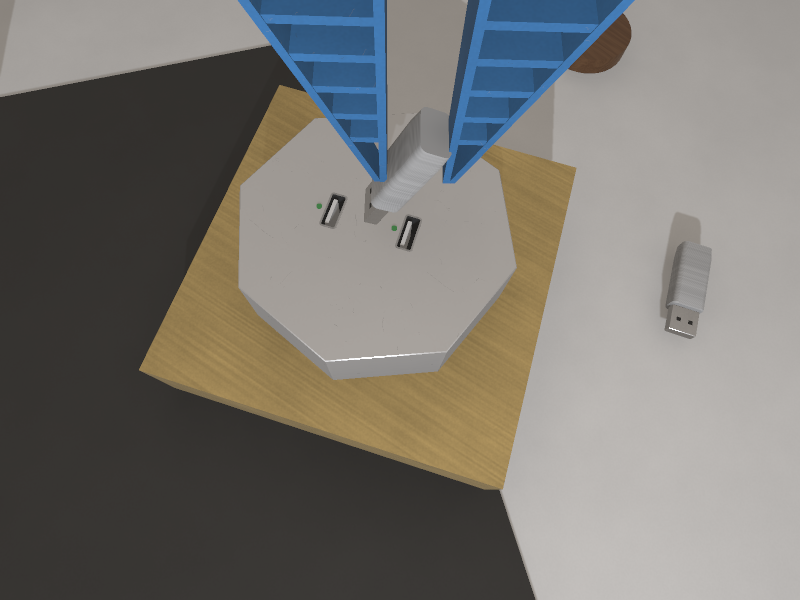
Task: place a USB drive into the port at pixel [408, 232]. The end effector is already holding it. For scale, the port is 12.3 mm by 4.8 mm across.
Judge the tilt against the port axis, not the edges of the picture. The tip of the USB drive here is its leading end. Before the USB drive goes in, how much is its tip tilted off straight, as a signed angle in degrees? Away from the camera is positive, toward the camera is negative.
+2°

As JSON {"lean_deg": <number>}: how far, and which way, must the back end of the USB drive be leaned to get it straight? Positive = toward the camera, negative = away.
{"lean_deg": -2}

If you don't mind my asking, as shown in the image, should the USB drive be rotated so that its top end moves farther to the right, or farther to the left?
Its top end should move 23° farther to the left.

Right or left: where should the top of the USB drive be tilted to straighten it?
left

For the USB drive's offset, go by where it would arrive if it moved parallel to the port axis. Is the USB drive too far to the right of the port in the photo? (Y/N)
N

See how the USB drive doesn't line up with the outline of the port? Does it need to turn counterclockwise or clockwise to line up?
clockwise

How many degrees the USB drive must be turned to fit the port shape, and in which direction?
16° clockwise

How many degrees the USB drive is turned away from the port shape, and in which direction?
16° counterclockwise

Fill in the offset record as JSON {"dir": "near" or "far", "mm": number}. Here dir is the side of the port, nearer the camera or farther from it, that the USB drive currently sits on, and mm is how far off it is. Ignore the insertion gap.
{"dir": "far", "mm": 3.3}

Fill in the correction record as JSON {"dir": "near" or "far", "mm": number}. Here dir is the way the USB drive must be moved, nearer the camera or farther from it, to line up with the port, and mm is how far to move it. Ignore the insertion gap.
{"dir": "near", "mm": 3.3}
